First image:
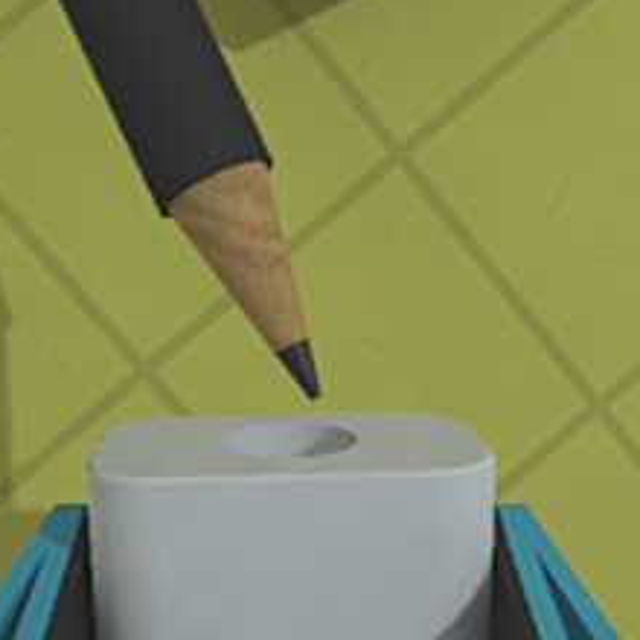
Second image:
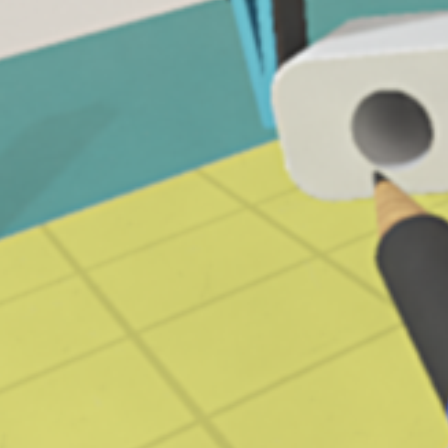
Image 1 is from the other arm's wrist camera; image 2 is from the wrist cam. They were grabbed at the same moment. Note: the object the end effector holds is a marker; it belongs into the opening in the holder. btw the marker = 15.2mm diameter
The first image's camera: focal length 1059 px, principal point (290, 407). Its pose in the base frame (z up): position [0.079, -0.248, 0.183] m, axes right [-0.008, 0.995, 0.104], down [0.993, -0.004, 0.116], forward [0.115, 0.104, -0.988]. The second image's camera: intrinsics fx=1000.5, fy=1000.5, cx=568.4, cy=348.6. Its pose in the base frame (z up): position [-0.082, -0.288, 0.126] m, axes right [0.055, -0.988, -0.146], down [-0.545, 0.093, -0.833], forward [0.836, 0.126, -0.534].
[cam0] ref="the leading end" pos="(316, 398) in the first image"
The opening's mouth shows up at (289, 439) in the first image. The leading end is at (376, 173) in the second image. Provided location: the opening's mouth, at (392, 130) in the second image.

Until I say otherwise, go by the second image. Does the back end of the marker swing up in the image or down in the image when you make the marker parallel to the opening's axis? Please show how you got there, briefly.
Leading end at (376, 173)
30 mm back along its center line: (421, 258)
If it were straight, that would be at (337, 228)
The difference has a component of 36.2 px down in the image
At about 5.7 px/mm, that's 36.2 / 5.7 = 6.4 mm
Its back end leans asin(6.4 / 30) = 12° that way, so its leading end points up in the image
Answer: up
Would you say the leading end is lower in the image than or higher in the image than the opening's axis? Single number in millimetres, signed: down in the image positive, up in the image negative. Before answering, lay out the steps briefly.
Leading end at (376, 173), opening at (392, 130)
Gap along the axis ≈ 3.1 mm
Pushed straight in, it lands at (379, 168)
Its miss has a component of 38.4 px down in the image
Scale that way ≈ 5.18 px/mm
Offset = 38.4 / 5.18 = 7.4 mm
Answer: 7.4
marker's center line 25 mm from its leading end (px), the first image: (227, 211)
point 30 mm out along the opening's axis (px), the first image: (285, 168)
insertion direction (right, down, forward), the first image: [0.01, 0.98, 0.22]
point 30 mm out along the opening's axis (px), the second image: (356, 179)
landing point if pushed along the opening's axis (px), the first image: (316, 423)
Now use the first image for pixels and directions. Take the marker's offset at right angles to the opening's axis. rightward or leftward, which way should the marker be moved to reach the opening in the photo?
leftward
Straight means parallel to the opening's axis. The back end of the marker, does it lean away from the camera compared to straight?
Yes
